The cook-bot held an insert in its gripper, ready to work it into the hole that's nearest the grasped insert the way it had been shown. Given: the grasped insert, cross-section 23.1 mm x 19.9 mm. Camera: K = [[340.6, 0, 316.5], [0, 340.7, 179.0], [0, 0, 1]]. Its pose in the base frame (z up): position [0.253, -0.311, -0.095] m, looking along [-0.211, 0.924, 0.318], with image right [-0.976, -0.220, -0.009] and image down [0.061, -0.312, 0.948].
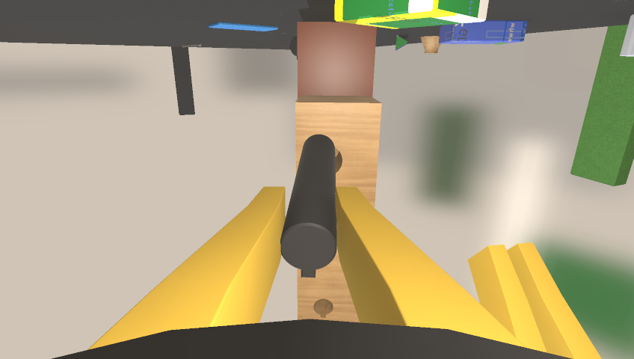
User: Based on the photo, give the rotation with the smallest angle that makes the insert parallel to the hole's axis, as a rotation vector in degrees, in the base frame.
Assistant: [6, 1, -2]

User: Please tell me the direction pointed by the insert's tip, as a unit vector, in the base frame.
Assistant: [-0.26, 0.96, -0.10]

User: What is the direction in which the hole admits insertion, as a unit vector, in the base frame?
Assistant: [-0.23, 0.97, 0.00]

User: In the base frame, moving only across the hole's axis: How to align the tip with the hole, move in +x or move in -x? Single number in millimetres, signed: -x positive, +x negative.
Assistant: 4.4

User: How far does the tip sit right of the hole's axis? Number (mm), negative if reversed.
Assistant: -4.5

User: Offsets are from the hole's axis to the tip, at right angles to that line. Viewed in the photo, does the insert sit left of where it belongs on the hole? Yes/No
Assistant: Yes

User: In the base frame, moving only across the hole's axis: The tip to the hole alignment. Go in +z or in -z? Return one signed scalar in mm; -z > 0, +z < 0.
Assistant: -7.9

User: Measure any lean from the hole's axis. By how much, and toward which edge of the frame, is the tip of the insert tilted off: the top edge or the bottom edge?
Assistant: 6° toward the top edge

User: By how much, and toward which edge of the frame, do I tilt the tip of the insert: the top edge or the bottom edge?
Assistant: 6° toward the bottom edge

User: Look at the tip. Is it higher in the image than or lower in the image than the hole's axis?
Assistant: higher

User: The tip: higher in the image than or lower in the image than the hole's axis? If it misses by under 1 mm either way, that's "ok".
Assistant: higher

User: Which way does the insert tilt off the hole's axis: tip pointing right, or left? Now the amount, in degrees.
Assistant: right, 2°

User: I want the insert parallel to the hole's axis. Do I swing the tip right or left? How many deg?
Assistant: left, 2°

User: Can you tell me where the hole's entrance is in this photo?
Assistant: [326, 160]

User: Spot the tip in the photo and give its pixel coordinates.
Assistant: [318, 149]

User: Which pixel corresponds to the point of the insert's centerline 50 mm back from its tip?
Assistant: [315, 183]

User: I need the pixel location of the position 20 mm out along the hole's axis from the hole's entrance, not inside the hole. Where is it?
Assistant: [326, 170]

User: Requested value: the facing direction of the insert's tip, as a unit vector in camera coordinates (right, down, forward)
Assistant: [0.04, -0.41, 0.91]

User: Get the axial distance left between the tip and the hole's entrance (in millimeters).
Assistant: 2.5 mm

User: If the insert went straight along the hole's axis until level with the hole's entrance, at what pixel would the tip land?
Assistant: [318, 148]

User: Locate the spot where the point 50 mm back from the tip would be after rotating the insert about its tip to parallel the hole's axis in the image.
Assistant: [318, 173]
